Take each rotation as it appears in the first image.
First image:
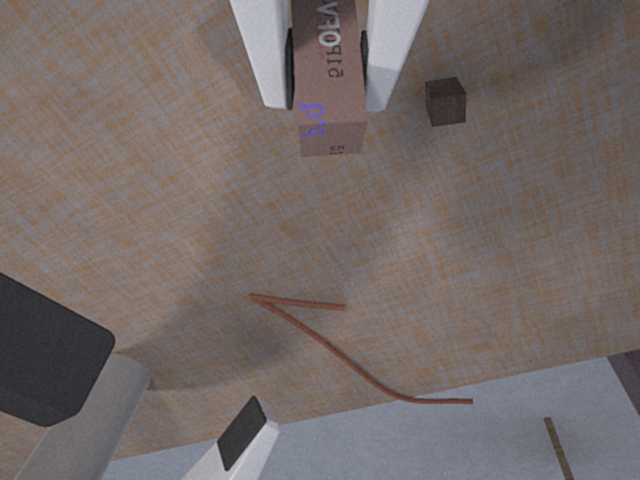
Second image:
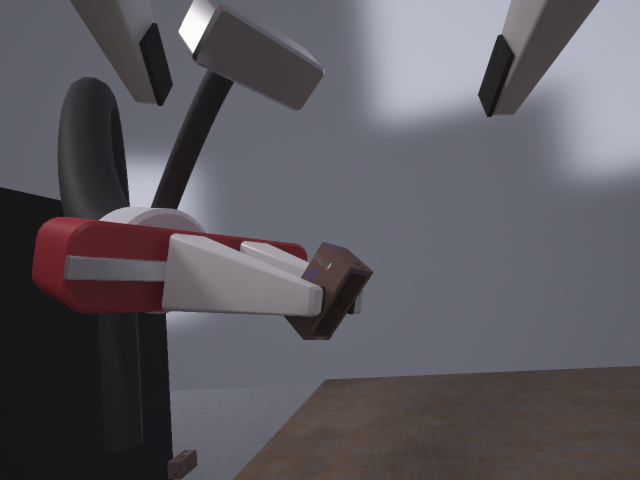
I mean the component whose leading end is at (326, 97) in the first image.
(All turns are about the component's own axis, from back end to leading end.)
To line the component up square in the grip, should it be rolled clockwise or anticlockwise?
clockwise
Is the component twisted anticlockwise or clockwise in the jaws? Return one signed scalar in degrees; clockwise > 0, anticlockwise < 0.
-6
